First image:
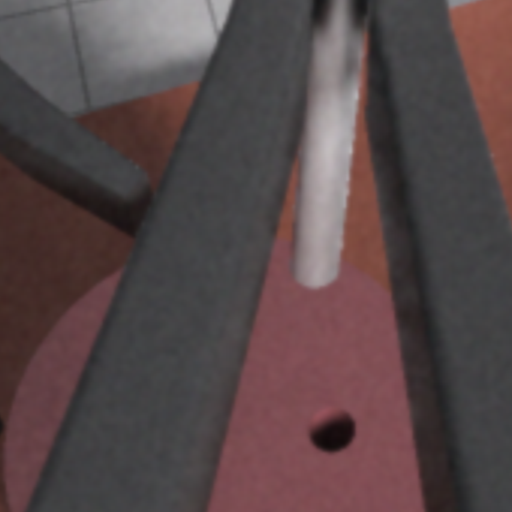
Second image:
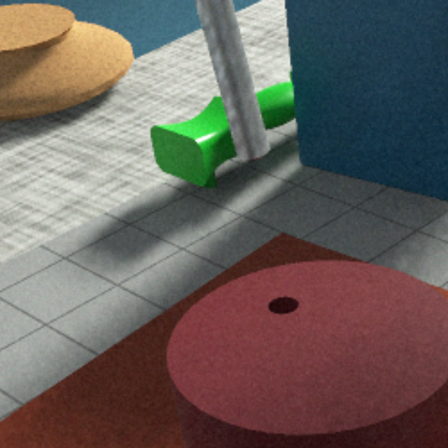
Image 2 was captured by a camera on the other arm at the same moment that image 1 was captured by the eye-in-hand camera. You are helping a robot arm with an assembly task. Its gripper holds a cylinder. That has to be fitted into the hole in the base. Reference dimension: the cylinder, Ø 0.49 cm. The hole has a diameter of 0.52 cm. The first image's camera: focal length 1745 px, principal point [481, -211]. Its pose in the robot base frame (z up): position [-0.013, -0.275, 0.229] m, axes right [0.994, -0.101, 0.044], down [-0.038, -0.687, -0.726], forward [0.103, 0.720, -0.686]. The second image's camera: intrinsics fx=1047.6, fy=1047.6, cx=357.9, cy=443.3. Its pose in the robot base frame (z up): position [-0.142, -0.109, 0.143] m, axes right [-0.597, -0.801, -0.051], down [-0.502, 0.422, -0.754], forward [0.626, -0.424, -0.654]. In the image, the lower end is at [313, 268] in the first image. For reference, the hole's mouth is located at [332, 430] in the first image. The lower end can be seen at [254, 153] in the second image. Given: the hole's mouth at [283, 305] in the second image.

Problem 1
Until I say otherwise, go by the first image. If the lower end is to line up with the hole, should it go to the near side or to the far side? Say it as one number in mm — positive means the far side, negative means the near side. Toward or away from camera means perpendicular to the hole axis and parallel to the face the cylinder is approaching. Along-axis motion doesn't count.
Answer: -3
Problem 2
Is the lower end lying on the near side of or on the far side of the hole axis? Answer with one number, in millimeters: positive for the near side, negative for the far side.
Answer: -3
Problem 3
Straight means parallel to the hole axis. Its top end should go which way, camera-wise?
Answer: Toward the camera.
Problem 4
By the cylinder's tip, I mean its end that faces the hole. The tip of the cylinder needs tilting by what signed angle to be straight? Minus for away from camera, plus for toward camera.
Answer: -6°
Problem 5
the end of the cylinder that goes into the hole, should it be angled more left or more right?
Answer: right
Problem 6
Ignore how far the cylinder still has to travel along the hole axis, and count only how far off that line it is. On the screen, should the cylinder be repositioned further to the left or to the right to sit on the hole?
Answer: It should be repositioned further to the right.
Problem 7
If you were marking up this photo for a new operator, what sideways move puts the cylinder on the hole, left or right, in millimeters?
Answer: Right, 1 mm
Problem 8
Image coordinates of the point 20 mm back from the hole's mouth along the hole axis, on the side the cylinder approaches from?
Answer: [329, 337]
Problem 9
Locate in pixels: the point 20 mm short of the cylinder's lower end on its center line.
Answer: [327, 133]
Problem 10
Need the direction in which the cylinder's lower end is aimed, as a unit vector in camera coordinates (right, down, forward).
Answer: [-0.12, 0.79, 0.60]
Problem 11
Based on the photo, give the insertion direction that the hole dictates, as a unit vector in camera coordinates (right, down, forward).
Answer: [-0.04, 0.73, 0.69]
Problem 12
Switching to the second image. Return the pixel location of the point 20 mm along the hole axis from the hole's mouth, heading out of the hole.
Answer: [270, 197]
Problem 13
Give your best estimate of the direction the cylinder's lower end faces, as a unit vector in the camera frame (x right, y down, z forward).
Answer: [0.18, 0.75, 0.64]
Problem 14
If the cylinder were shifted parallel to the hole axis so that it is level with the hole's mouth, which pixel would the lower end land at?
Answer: [274, 314]
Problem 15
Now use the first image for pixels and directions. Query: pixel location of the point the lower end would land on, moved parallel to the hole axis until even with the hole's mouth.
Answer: [319, 407]
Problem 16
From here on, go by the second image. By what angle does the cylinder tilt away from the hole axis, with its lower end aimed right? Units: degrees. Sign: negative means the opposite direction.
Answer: 7
